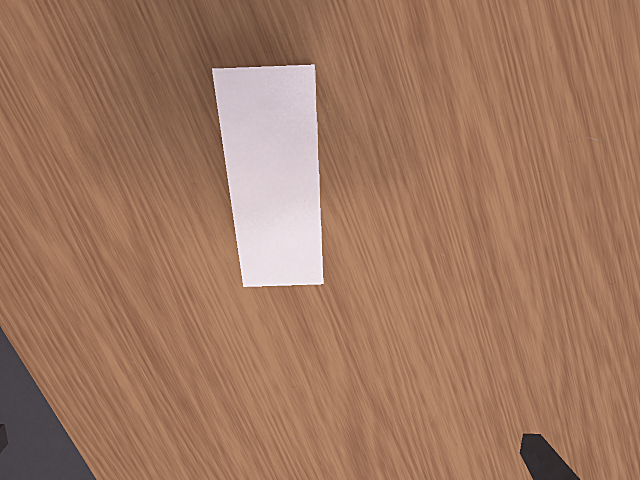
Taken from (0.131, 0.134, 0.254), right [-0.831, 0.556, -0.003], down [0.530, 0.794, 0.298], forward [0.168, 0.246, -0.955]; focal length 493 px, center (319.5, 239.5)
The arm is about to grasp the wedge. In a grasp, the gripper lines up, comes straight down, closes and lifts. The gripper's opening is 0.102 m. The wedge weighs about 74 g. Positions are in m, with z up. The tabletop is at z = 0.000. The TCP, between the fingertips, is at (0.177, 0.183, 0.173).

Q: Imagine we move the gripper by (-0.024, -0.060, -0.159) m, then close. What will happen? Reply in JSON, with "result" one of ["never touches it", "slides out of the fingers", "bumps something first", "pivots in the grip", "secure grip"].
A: {"result": "secure grip"}
